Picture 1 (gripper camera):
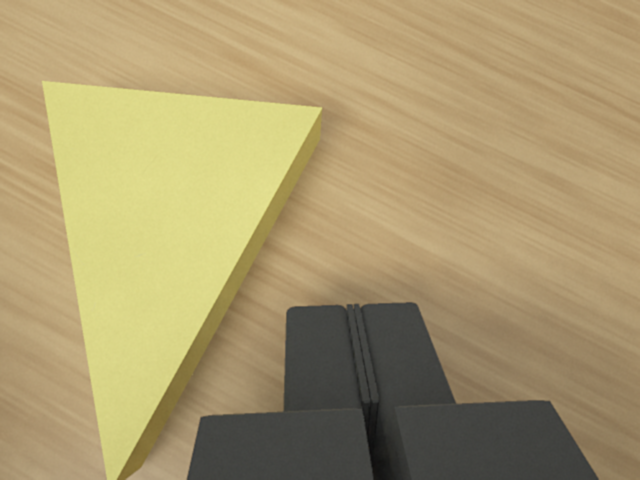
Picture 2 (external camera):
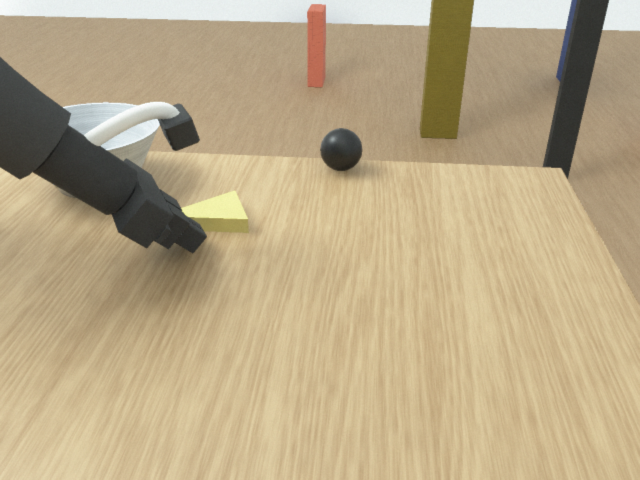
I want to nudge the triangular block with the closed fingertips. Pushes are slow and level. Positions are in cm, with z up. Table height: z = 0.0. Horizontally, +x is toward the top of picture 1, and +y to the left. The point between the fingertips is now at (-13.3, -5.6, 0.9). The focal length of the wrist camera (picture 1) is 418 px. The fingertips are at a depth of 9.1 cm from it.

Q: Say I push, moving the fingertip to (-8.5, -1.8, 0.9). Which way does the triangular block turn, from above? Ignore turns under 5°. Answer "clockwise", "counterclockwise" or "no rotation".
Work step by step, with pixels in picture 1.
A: The push goes from (351, 341) to (191, 136).
In picture 1, it goes mostly up.
The center of mass is at (172, 218).
The push's line passes right of the center of mass.
Pushing up, right of the center of mass, turns it counterclockwise.
Answer: counterclockwise

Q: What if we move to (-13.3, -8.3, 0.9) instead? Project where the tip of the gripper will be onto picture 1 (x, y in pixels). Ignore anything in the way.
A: (474, 341)

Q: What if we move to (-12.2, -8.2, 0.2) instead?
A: (455, 294)

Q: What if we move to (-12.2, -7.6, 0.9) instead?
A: (436, 288)
